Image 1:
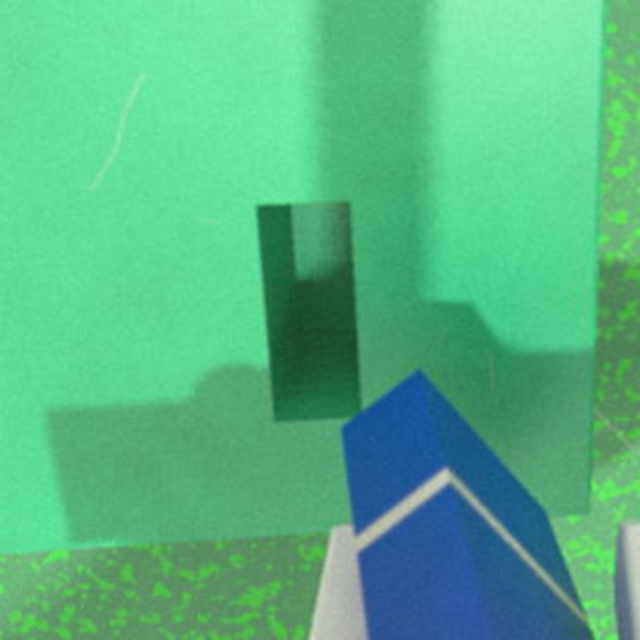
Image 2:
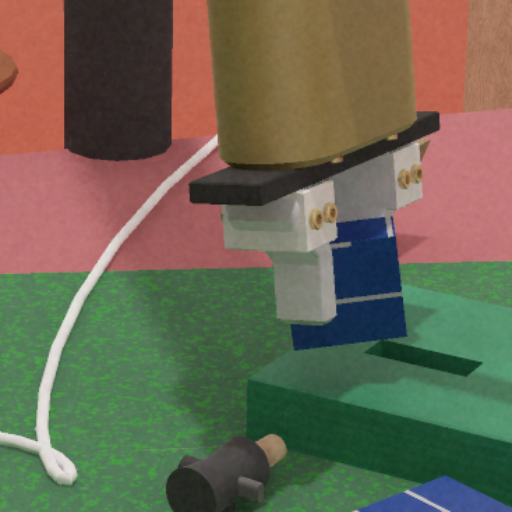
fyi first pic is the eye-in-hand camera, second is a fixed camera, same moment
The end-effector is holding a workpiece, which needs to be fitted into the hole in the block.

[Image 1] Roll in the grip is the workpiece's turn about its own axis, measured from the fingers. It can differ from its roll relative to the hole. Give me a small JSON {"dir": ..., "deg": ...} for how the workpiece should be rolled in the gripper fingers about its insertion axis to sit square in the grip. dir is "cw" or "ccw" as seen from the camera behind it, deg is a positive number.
{"dir": "cw", "deg": 30}

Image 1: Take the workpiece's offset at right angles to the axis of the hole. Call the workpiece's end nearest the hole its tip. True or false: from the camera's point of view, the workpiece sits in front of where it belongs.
False

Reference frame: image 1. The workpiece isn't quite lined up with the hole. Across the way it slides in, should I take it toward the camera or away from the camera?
toward

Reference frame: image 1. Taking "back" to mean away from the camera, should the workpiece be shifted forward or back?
forward

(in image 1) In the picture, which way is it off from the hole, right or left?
right

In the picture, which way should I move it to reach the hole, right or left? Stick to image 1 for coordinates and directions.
left

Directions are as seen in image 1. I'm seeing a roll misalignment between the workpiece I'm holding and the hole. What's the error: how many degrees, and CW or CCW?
31° CCW

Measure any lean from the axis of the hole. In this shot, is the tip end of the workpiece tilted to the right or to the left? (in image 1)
It's tilted to the left.

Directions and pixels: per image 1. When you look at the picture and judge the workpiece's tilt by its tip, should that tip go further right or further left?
The tip should go further right.
